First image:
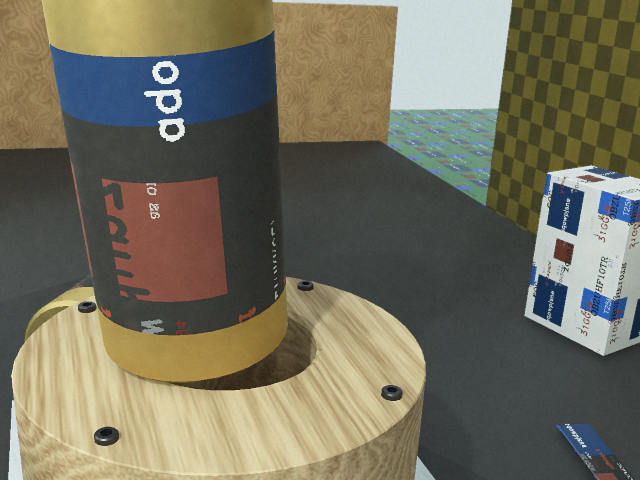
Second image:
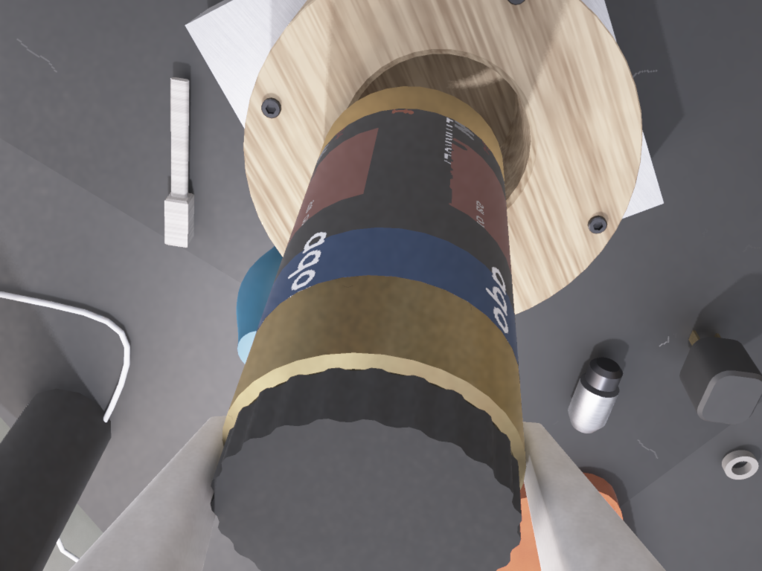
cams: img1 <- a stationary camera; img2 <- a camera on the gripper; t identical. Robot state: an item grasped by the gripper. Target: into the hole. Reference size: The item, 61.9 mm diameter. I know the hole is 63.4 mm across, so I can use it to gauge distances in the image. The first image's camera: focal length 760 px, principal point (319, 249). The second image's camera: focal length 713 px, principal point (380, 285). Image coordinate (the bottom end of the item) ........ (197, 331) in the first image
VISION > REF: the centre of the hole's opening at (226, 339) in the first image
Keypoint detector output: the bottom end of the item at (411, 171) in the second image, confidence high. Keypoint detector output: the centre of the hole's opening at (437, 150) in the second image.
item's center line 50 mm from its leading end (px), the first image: (182, 195)
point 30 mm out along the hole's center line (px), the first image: (226, 260)
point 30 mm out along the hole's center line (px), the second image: (439, 184)
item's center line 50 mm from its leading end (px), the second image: (399, 256)
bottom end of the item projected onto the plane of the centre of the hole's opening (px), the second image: (411, 165)
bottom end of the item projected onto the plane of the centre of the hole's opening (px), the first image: (197, 345)
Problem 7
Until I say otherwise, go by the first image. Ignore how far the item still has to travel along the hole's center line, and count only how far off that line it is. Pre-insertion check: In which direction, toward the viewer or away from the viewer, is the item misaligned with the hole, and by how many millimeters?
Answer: Toward the viewer, 3.5 mm
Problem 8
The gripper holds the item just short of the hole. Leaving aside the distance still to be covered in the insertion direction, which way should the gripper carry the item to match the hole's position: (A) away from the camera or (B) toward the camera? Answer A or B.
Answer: A
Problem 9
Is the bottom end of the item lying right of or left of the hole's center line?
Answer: left
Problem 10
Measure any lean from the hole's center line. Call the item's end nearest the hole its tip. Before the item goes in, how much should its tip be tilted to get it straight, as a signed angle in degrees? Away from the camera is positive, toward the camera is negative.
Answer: -6°
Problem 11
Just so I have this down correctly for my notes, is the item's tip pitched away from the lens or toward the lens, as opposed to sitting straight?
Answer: Away
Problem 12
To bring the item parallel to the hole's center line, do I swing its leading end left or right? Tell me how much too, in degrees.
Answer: left, 5°
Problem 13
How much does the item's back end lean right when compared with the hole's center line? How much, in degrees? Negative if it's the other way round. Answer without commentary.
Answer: -5
